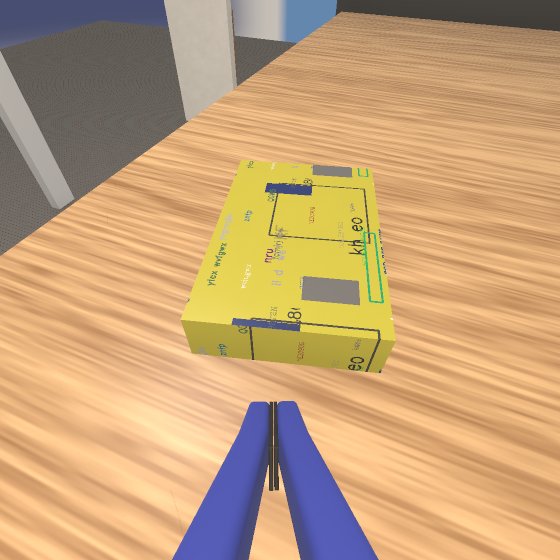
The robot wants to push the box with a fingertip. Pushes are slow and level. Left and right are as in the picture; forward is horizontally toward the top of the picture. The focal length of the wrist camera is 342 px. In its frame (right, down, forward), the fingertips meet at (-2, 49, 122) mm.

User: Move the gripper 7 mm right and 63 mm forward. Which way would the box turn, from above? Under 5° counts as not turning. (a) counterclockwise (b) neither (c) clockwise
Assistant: b

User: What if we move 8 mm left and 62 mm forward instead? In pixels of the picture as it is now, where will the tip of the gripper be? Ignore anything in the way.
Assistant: (259, 288)

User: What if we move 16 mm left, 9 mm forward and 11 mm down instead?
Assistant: (232, 404)

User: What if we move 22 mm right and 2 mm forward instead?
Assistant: (333, 414)

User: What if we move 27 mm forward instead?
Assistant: (274, 352)

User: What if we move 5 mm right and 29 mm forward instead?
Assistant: (286, 347)
